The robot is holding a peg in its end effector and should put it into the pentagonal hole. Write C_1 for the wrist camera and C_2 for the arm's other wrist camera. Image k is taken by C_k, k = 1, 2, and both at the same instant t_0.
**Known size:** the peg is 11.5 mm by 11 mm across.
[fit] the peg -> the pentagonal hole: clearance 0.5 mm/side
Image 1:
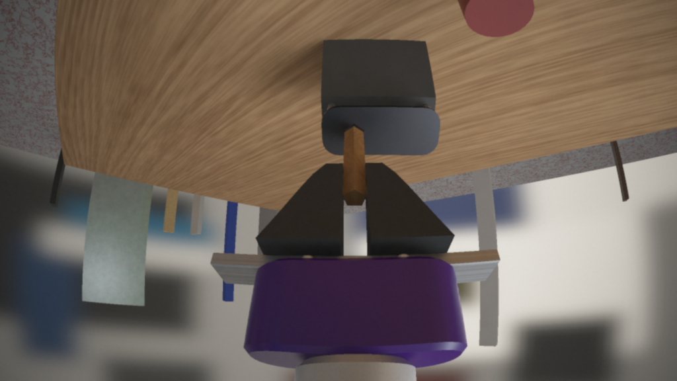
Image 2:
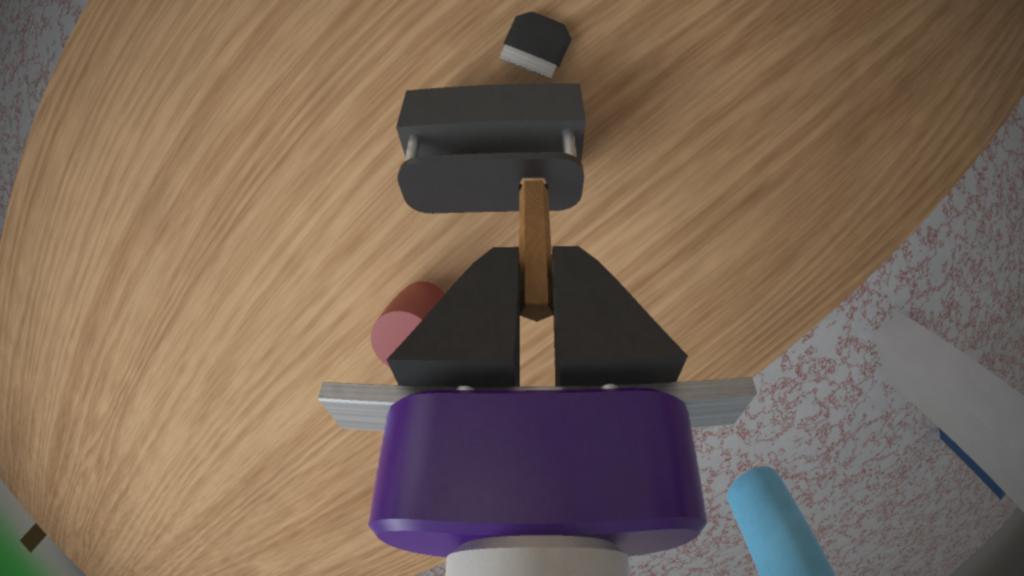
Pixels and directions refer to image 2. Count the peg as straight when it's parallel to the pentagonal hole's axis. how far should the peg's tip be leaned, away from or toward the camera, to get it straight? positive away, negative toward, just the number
-8.3°
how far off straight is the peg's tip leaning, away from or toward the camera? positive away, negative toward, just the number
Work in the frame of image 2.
+8.3°
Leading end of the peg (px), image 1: [353, 134]
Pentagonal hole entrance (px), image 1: [354, 133]
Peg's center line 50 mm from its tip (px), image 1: [354, 186]
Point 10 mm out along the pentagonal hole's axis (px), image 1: [354, 139]
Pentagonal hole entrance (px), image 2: [533, 185]
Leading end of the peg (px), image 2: [533, 189]
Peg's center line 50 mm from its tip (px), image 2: [536, 290]
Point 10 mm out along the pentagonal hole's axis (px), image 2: [533, 204]
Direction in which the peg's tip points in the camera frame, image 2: [0.01, -0.80, 0.59]
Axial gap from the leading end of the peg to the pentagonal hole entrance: 2.0 mm
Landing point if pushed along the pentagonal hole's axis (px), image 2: [533, 185]
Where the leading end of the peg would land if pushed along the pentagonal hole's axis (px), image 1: [353, 133]
